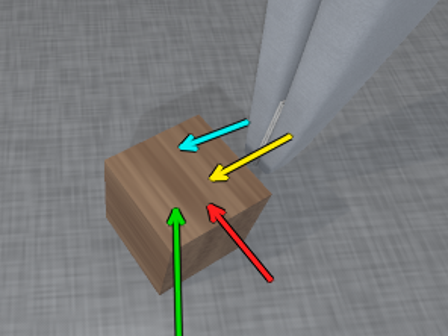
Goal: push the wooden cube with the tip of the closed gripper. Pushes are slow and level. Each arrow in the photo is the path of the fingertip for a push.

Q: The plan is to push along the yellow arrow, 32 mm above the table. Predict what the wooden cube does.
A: It slides along with almost no turn.

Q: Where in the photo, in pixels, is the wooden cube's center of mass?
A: (178, 207)

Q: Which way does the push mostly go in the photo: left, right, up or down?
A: left

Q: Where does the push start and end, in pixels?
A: From (289, 136) to (212, 178)
